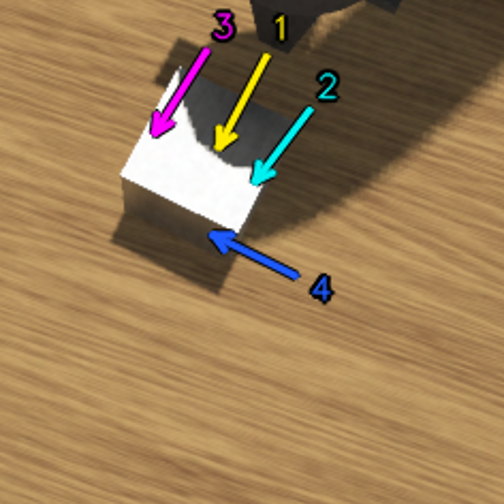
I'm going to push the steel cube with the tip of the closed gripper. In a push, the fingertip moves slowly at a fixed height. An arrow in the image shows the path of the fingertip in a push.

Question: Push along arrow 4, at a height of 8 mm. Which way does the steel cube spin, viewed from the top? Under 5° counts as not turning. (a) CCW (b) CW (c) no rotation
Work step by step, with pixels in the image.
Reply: The push goes from (295, 275) to (213, 235).
In the image, it goes mostly left.
The center of mass is at (205, 167). Projected to the push's height, it's at (203, 180).
The push's line passes below the center of mass.
Pushing left, below the center of mass, turns it clockwise.
Answer: b
